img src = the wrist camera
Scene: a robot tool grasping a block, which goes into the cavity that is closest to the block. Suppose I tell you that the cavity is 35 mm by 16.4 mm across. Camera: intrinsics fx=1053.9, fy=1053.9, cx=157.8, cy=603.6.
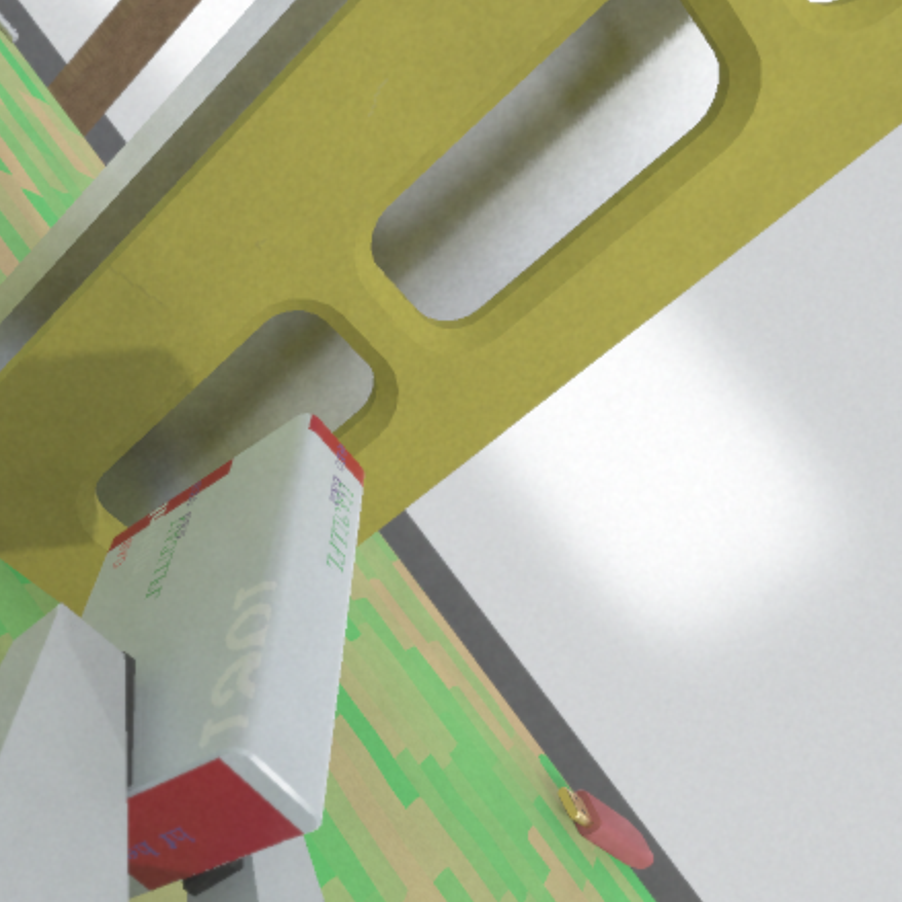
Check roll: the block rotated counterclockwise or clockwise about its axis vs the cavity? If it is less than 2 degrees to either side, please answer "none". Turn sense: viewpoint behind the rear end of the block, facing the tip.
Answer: clockwise
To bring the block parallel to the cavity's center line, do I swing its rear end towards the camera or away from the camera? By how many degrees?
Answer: towards, 3 degrees
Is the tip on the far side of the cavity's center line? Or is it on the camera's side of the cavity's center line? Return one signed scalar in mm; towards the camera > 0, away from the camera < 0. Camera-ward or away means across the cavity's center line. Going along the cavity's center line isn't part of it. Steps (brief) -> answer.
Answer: Tip at (231, 510), cavity at (231, 455)
Gap along the axis ≈ 13.1 mm
Pushed straight in, it lands at (225, 450)
Its miss has a component of 5.6 px towards the camera
Scale that way ≈ 7.8 px/mm
Offset = 5.6 / 7.8 = 0.7 mm
Answer: 0.7
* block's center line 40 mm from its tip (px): (146, 816)
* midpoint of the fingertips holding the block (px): (158, 710)
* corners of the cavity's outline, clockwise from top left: (76, 506), (299, 298), (398, 399), (175, 585)
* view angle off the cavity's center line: 28 degrees
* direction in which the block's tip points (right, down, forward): [0.21, -0.65, 0.73]
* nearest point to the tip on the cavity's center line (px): (238, 515)
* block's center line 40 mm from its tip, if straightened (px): (261, 794)
